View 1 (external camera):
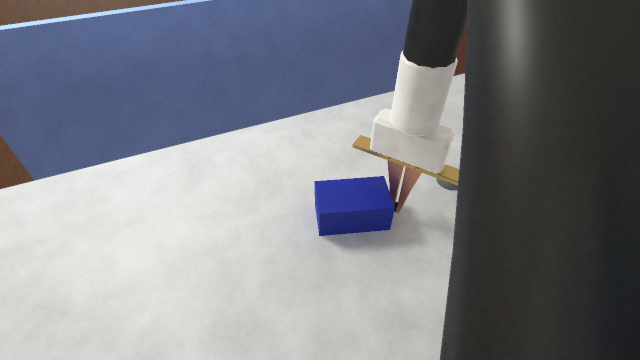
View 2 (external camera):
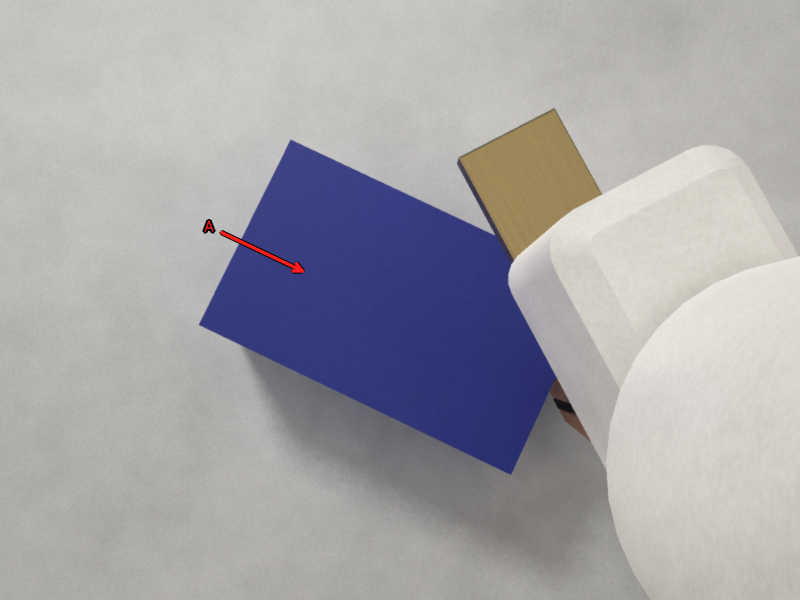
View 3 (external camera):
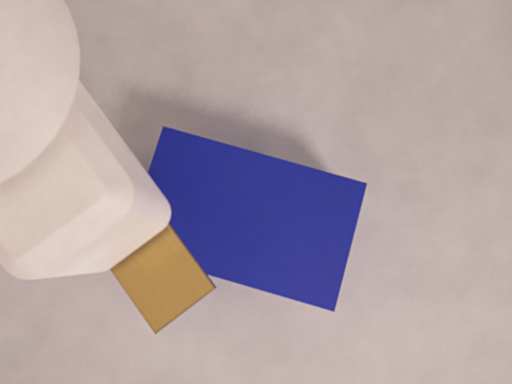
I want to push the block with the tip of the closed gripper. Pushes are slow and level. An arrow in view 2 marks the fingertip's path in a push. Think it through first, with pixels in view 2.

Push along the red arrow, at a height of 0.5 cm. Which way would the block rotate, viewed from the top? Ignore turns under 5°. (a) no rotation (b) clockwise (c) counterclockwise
Center of mass: [399, 309]
Path: [221, 232] to [302, 270]
Looking along the push, its line passes 0.1 cm right of the center of mass.
That leaves almost no lever to turn it.
Answer: a
